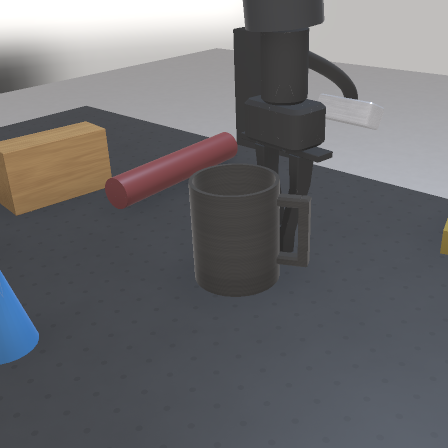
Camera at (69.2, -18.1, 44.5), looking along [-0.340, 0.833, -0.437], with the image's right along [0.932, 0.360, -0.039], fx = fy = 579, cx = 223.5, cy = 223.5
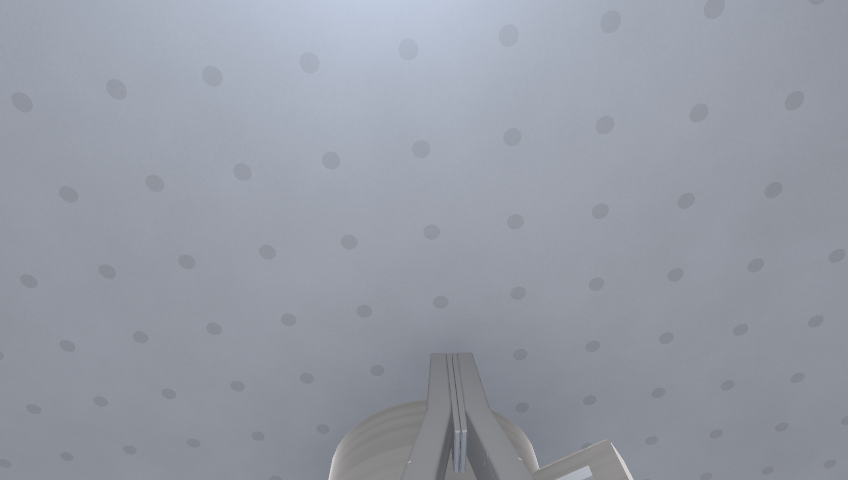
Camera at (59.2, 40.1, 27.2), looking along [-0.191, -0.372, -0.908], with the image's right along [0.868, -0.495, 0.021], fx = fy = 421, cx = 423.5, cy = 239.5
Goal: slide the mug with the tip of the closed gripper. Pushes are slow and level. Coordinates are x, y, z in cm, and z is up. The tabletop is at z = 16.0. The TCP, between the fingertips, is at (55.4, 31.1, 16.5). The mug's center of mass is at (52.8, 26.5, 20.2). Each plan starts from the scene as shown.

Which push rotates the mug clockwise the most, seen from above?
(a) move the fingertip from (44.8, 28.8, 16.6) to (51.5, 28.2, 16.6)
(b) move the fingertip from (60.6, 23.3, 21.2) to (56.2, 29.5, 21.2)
(a)
